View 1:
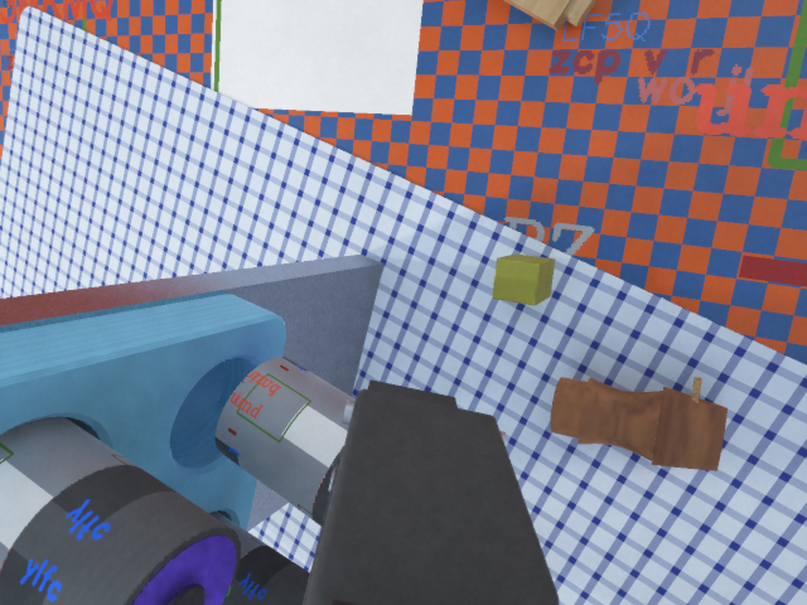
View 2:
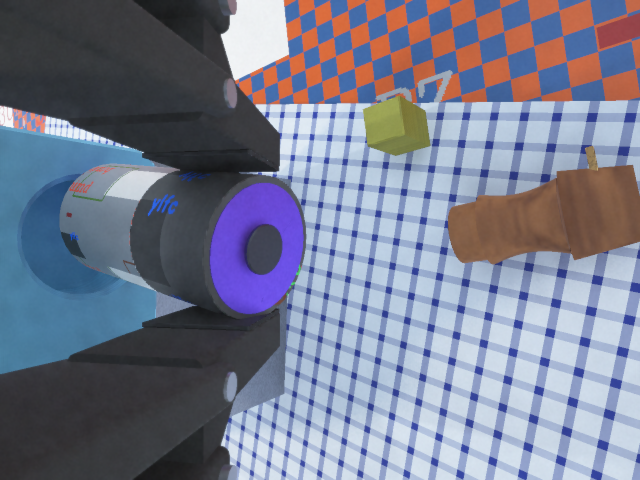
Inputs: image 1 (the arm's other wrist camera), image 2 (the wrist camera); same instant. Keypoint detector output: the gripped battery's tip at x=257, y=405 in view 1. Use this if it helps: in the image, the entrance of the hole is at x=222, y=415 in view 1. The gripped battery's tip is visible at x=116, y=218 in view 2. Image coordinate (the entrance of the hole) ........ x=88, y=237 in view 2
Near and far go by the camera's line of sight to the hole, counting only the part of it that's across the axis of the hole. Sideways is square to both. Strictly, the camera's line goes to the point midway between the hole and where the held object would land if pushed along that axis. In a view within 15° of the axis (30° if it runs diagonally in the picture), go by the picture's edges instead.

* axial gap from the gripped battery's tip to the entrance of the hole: 9 mm
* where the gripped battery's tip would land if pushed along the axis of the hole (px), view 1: x=235, y=393
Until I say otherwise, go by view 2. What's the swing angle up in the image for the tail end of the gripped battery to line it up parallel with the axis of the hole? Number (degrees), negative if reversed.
6
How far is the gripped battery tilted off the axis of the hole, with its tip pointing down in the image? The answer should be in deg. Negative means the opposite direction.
-6
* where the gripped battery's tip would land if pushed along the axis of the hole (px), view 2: x=101, y=218
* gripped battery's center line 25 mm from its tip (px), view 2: x=165, y=228
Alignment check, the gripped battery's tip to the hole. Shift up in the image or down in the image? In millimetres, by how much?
6 mm down
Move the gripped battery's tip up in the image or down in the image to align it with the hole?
down
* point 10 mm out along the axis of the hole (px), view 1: x=247, y=429
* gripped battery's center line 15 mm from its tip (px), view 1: x=295, y=431
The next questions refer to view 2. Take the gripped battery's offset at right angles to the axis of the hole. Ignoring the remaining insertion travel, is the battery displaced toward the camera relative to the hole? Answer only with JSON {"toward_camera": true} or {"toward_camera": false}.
{"toward_camera": false}
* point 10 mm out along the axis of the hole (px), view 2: x=105, y=238
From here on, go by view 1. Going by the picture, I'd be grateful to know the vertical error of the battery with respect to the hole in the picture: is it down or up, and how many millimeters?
Up, 7 mm
